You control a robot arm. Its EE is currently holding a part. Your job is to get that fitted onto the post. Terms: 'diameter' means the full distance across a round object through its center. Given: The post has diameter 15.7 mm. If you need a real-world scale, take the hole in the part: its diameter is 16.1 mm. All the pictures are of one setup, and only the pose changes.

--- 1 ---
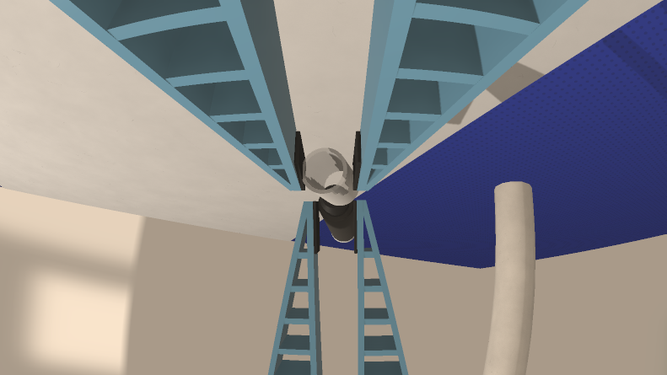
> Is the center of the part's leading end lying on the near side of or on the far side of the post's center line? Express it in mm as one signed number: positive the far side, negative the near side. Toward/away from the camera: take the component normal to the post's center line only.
0.8
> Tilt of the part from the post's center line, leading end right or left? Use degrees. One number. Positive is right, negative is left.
9
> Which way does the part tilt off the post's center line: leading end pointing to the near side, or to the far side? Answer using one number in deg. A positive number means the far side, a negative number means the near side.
4
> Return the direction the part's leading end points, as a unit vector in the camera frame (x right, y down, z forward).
[0.21, 0.10, 0.97]

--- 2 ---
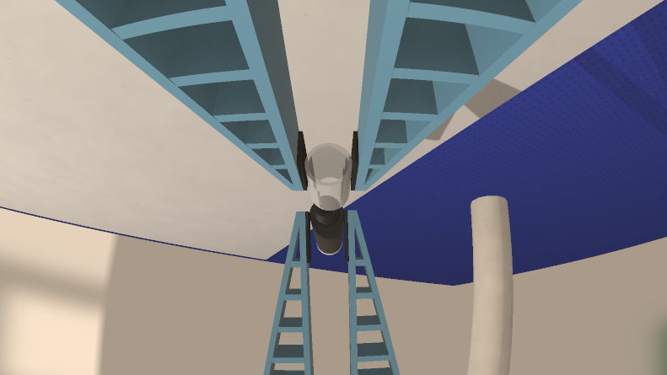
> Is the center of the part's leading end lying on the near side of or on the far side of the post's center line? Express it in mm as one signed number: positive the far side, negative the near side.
1.3
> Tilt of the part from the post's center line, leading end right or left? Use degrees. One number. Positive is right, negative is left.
0
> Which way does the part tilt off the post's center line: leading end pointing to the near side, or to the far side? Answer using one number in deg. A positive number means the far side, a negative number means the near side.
0
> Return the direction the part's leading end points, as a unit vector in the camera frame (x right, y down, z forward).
[0.00, 0.26, 0.97]
